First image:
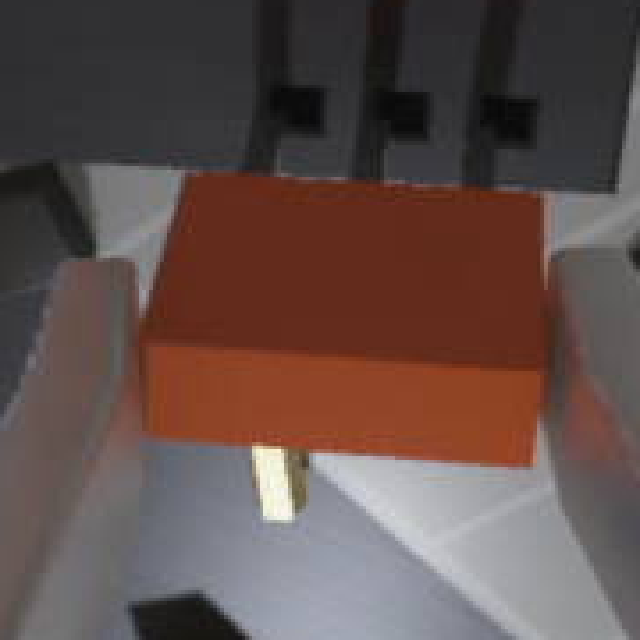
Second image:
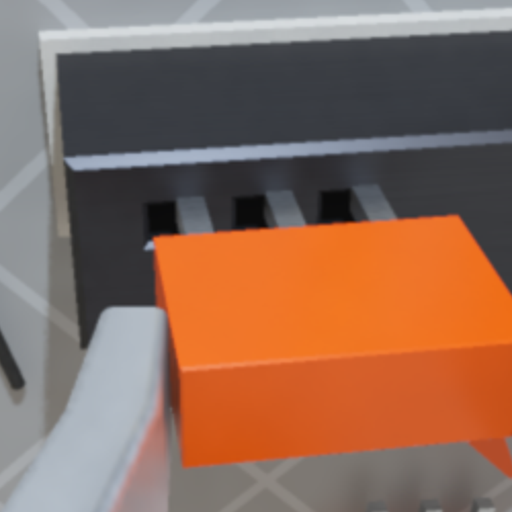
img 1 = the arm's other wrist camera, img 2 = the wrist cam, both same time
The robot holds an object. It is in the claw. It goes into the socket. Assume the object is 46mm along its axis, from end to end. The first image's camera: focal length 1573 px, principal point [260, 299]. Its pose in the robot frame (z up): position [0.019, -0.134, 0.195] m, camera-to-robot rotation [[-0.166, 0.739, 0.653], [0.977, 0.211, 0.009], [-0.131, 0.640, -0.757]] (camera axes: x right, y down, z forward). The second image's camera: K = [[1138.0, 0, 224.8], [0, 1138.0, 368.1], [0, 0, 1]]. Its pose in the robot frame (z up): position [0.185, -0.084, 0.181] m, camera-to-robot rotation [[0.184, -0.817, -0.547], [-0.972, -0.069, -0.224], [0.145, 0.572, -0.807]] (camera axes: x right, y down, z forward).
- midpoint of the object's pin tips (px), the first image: [374, 131]
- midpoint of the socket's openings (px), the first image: [399, 116]
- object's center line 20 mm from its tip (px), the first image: [359, 237]
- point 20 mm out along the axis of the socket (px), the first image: [387, 221]
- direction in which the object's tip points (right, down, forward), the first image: [0.13, -0.64, 0.76]
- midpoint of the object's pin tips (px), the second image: [277, 203]
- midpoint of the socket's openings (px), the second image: [256, 218]
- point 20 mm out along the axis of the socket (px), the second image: [284, 294]
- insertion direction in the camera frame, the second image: [-0.15, -0.57, 0.81]
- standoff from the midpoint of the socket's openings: 0 mm
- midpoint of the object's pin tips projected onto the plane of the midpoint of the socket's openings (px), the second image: [277, 202]
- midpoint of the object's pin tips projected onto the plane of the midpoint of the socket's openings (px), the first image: [374, 131]

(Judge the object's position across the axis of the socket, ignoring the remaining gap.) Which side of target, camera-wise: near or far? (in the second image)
Near.

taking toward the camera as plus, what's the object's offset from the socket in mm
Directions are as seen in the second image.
+1 mm

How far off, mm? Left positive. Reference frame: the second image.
-3 mm

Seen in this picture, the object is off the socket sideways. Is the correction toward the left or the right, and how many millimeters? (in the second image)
Toward the left, 3 mm

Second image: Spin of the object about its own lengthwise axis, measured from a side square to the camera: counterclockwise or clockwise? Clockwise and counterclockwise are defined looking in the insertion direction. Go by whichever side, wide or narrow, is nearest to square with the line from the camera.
clockwise

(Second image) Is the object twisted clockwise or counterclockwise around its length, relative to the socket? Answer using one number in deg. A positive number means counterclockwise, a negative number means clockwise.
0
